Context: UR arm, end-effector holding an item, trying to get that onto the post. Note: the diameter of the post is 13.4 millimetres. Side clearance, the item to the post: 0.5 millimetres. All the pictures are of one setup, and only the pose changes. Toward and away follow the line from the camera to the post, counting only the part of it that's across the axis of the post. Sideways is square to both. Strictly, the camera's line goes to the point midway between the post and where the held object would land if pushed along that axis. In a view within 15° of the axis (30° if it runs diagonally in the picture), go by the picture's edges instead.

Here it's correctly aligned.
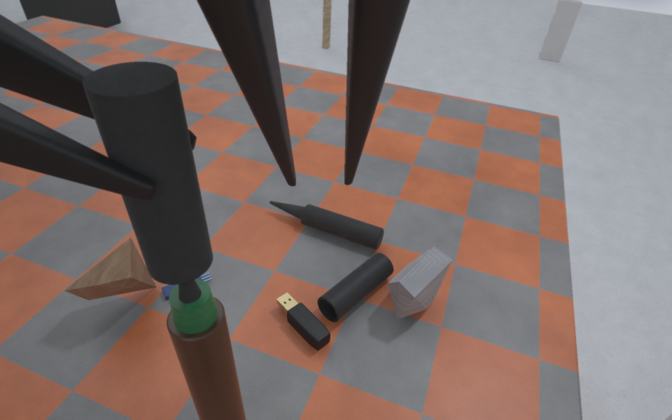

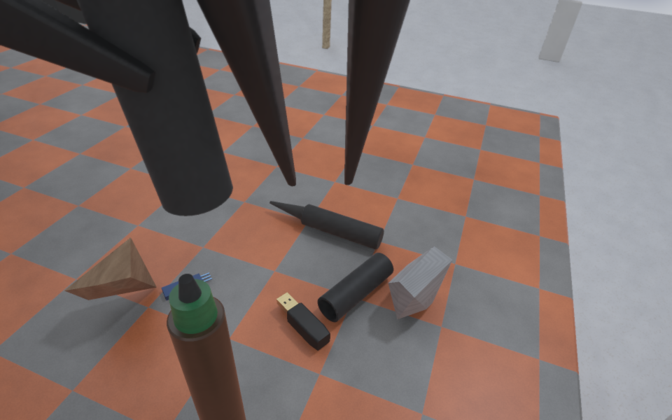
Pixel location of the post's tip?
(185, 278)

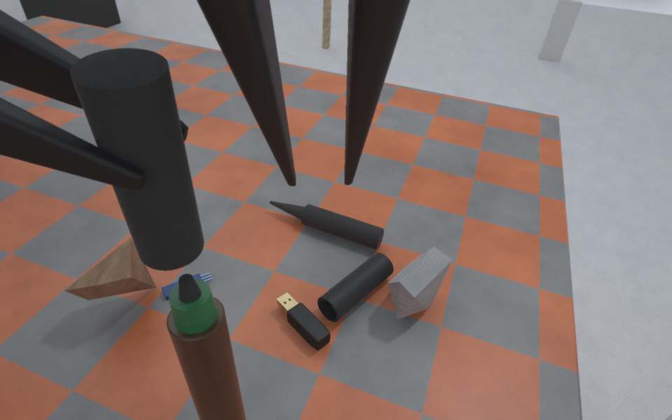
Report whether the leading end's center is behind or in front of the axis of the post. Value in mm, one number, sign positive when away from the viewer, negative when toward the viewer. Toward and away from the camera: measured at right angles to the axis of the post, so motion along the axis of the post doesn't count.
+4.0
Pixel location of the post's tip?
(185, 278)

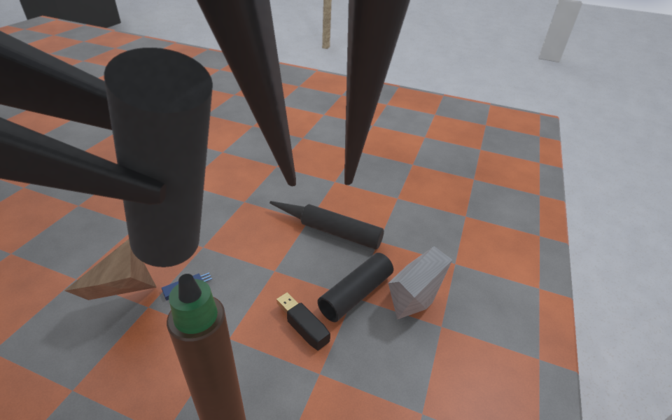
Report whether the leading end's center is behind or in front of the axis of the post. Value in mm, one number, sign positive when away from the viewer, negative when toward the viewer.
+2.3
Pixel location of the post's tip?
(185, 278)

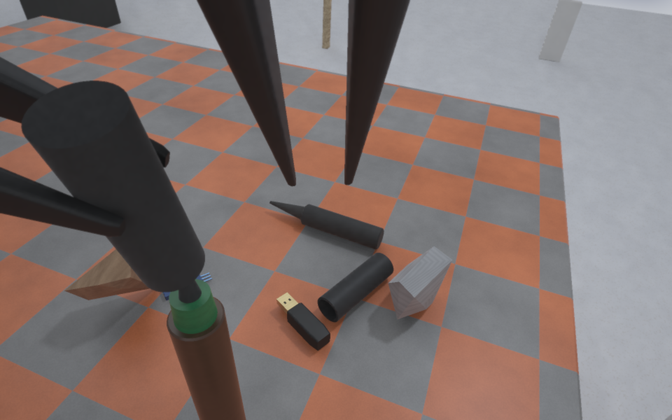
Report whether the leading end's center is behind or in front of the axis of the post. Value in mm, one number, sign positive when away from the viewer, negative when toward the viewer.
-1.4
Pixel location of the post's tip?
(185, 278)
